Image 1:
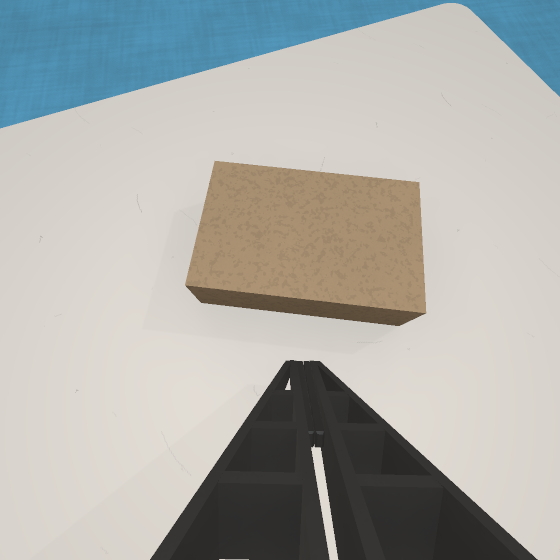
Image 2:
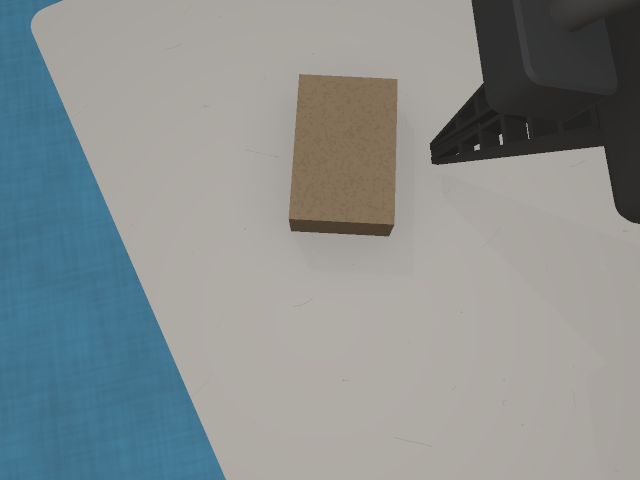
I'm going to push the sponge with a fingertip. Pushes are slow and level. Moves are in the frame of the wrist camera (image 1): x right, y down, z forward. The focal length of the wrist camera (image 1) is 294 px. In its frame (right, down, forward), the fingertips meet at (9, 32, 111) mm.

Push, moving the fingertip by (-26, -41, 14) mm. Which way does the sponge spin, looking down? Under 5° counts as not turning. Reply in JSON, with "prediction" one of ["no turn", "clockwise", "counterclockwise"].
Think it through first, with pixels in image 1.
The push goes from (302, 366) to (239, 259).
In image 1, it goes mostly up.
The center of mass is at (307, 244). Projected to the push's height, it's at (308, 240).
The push's line passes left of the center of mass.
Pushing up, left of the center of mass, turns it clockwise.
Answer: {"prediction": "clockwise"}

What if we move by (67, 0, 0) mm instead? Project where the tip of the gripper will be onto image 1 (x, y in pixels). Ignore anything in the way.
(481, 366)

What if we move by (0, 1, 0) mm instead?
(302, 369)
